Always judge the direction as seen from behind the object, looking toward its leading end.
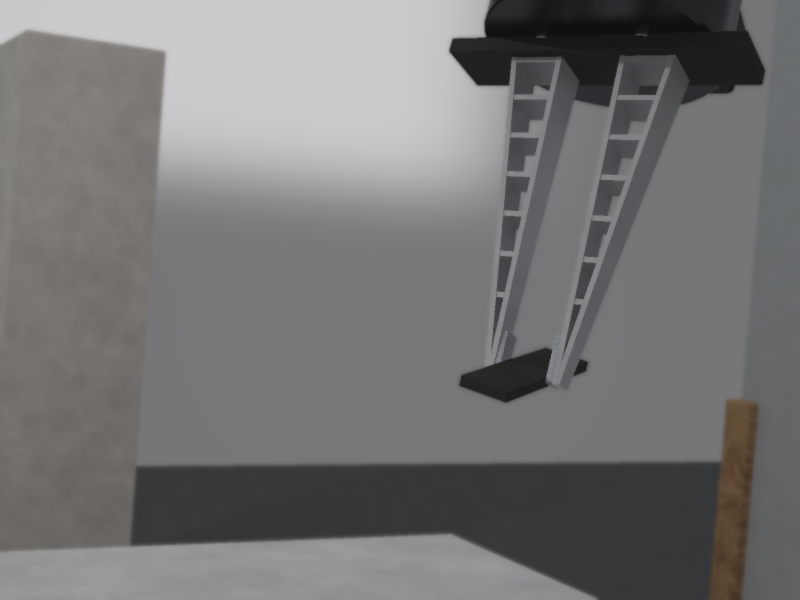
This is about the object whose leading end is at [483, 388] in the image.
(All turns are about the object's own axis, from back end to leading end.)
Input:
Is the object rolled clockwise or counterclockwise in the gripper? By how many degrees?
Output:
Counterclockwise, 11.5°
